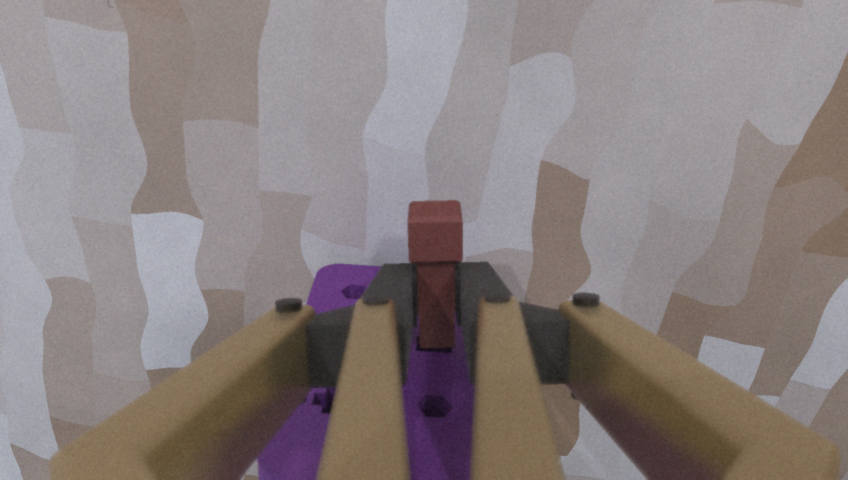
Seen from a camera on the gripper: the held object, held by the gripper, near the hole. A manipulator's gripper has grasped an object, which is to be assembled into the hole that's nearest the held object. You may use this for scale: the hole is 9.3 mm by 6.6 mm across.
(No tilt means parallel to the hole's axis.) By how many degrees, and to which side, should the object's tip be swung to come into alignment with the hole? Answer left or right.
6 degrees, left
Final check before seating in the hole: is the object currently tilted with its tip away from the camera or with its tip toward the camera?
It is tilted with its tip 3° toward the camera.
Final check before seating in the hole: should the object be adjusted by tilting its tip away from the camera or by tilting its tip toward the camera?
It should be adjusted by tilting its tip 3° away from the camera.
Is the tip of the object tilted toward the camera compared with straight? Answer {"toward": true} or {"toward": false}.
{"toward": true}
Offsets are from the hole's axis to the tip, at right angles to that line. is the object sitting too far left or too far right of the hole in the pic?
too far right
